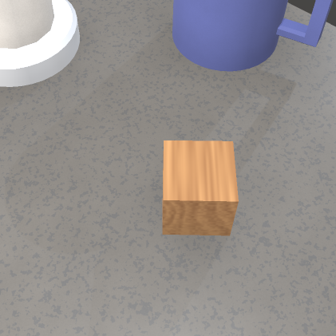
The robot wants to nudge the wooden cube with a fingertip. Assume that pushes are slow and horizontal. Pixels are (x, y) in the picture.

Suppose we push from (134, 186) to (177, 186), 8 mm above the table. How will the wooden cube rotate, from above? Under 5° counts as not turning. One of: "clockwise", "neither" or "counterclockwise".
clockwise

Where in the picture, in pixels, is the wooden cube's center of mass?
(197, 188)

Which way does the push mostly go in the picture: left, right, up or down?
right
